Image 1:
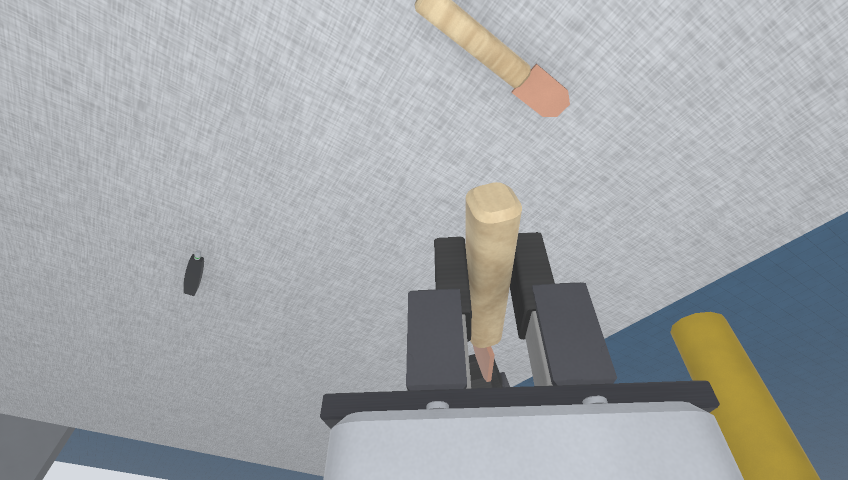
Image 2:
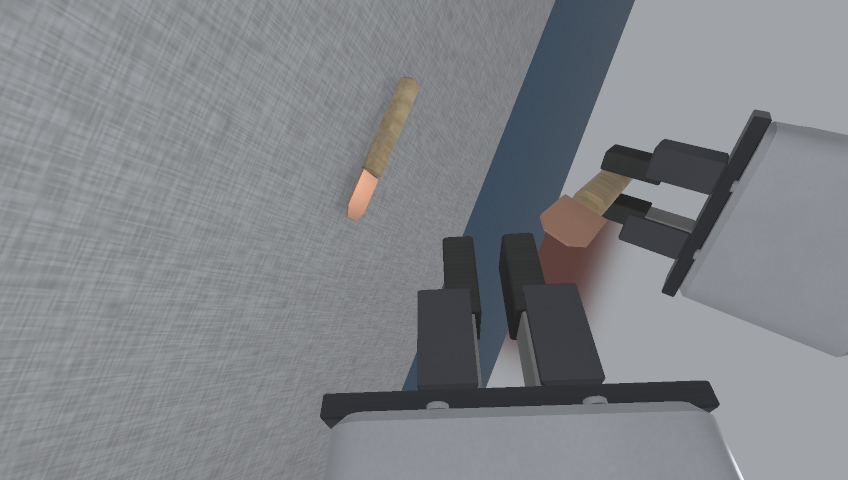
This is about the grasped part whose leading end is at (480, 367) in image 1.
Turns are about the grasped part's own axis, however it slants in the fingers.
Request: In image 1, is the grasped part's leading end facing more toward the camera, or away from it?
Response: away
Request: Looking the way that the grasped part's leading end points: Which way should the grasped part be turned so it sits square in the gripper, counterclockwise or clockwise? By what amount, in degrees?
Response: clockwise, 14 degrees
